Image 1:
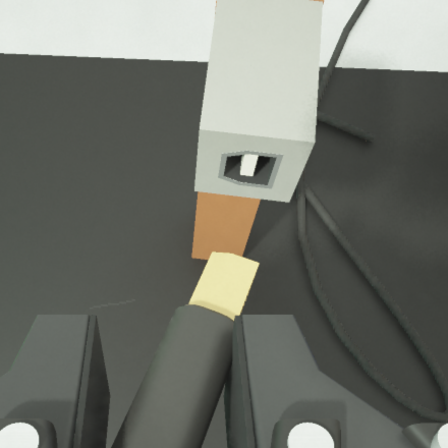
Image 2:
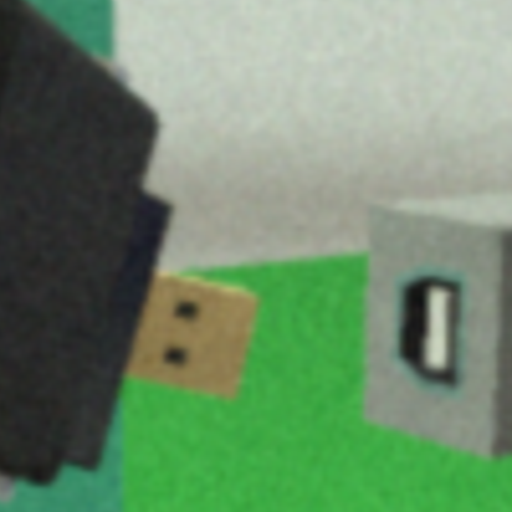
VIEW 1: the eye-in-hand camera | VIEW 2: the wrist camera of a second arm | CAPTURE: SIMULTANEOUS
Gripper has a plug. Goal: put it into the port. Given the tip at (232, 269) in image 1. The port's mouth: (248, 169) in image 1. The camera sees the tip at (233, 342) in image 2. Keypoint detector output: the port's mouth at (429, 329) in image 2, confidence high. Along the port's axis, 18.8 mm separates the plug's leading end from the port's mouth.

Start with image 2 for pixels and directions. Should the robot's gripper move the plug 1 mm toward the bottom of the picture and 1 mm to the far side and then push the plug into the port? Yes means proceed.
No. That move goes the wrong way. Swing the plug's back end 18° toward the bottom of the picture and 11° to the near side, pivoting on its tip. Shift the plug 1 mm toward the bottom of the picture and 1 mm to the near side. Then push it straight in.

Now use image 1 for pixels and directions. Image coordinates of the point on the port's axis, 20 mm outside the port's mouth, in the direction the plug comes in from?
(237, 279)

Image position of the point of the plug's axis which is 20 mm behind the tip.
(187, 376)

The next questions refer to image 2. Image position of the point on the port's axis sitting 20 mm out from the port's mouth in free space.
(228, 353)

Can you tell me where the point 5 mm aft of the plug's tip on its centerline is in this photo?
(175, 328)

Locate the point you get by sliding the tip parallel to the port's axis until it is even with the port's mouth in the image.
(422, 320)

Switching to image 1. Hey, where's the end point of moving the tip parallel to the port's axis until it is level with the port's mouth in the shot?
(242, 166)

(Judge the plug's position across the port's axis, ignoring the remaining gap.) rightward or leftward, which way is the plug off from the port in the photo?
leftward

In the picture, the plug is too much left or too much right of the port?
Too much left
